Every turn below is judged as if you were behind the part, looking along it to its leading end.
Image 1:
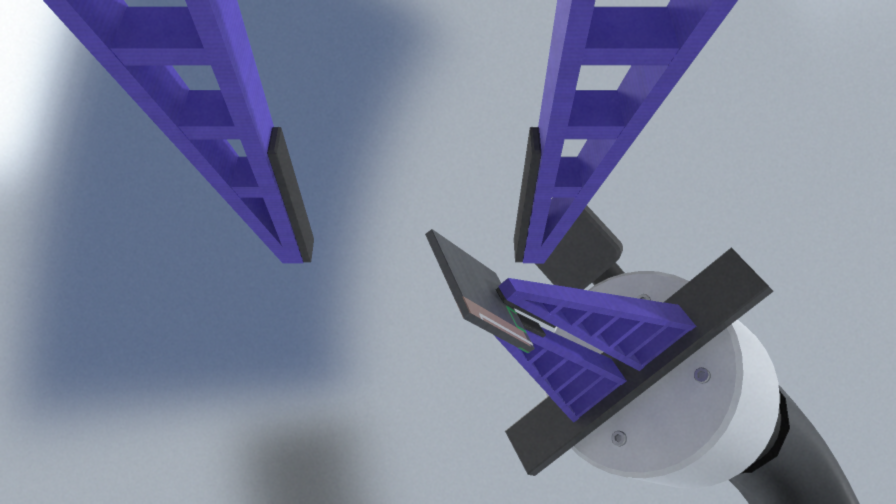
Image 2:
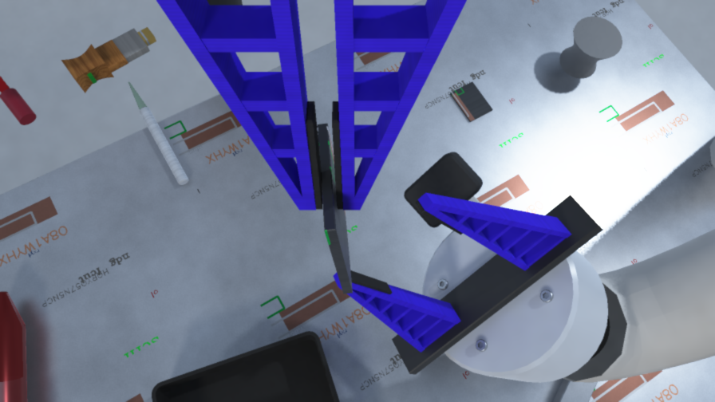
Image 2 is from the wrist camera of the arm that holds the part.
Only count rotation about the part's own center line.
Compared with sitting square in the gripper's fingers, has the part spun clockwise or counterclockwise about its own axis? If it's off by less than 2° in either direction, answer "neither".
Counterclockwise

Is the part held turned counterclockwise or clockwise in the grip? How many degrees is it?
5° counterclockwise
